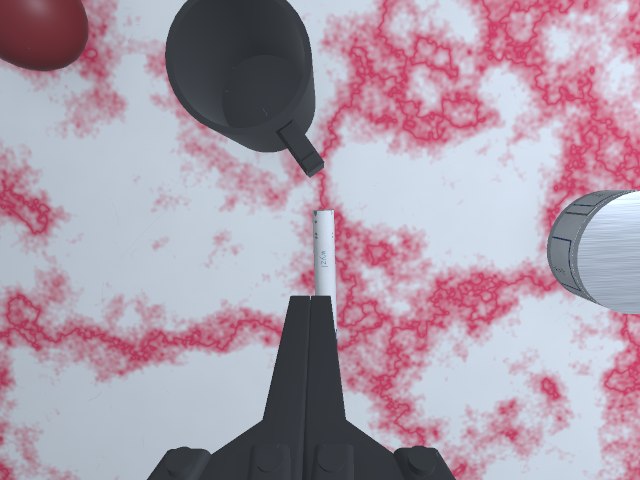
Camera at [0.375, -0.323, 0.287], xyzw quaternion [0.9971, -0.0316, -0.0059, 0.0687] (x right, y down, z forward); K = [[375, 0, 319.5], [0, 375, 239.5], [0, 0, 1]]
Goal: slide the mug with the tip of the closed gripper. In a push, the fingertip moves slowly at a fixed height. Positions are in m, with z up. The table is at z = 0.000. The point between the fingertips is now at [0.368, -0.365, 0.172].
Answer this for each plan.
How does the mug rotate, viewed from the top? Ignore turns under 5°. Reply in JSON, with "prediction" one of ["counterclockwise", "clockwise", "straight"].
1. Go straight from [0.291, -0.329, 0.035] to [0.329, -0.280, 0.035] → {"prediction": "straight"}
